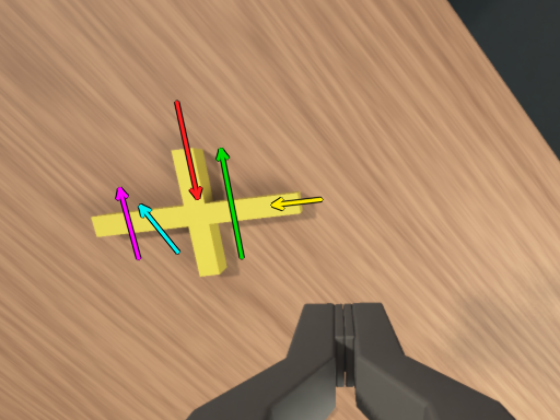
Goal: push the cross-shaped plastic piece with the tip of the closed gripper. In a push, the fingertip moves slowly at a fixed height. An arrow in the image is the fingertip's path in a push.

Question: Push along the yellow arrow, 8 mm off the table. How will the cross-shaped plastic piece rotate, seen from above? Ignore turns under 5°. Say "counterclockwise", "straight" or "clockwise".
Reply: straight
